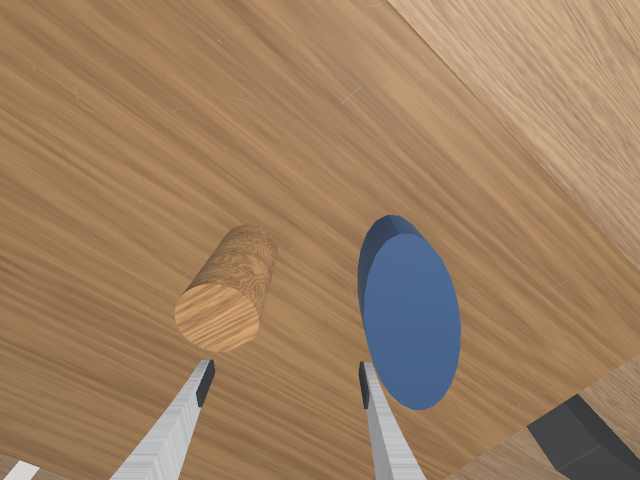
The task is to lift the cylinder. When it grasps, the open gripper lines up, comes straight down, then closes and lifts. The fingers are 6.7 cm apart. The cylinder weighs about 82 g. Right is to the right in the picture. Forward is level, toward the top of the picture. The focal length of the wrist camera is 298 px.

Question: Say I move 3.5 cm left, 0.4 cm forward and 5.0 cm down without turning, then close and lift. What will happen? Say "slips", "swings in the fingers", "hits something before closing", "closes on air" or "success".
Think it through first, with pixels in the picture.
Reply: Open fingertips: [182, 297] and [292, 299]
Their height above the table: 6.3 cm
Way in: clear.
The fingers overlap it by 2.4 cm from their tips.
Width at the pads: 4.4 cm
Once gripped, the pads press on it head-on.
Weight: about 82 g
Center of mass: [236, 278], 0.3 cm horizontally from the middle of where it's gripped
The pads can hold that.
Answer: success

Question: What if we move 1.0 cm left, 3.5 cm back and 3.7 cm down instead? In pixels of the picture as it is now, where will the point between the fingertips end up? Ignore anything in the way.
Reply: [278, 361]

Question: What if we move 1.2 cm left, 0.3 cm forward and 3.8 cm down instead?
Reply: [271, 311]
